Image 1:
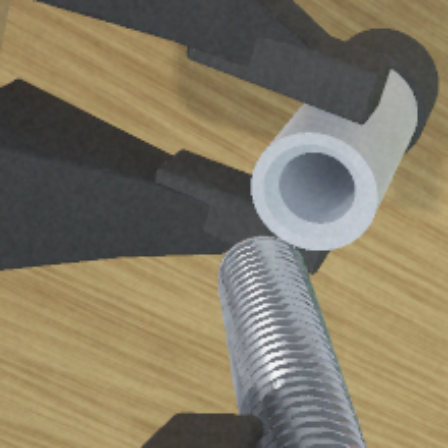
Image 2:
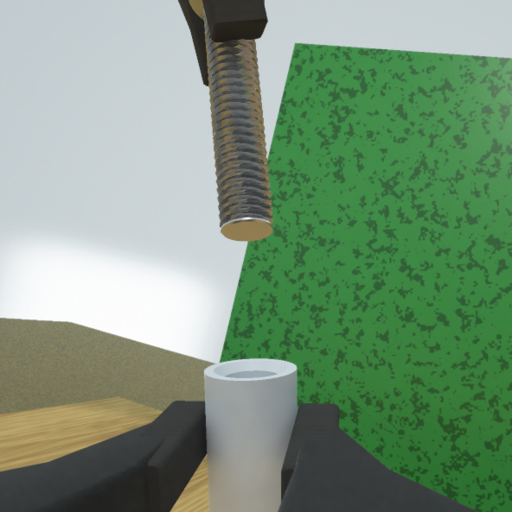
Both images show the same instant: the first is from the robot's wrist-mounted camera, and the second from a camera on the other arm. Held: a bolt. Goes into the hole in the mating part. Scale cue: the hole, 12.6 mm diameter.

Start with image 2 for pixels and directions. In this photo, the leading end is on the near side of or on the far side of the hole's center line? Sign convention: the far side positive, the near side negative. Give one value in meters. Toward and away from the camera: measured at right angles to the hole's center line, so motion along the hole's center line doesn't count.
-0.0002
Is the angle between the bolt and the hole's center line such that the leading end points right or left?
right
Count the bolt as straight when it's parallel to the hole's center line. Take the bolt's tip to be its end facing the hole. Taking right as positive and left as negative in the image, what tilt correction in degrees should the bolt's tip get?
-3°
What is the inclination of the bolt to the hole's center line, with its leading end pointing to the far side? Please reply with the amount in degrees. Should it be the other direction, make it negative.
-21
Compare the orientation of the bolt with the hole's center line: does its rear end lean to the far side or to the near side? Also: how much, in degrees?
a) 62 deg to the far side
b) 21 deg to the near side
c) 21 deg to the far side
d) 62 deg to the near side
c
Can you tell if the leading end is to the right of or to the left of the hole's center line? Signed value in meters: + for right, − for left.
-0.0001
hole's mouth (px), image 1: [314, 192]
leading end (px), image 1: [261, 273]
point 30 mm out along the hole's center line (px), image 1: [264, 272]
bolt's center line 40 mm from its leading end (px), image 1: [299, 425]
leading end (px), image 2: [247, 231]
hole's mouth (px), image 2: [251, 368]
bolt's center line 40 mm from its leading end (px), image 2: [233, 74]
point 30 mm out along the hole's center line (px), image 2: [248, 234]
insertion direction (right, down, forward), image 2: [0.00, 0.99, 0.12]
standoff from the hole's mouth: 0.0305 m
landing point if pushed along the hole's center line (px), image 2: [250, 368]
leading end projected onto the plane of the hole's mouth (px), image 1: [313, 192]
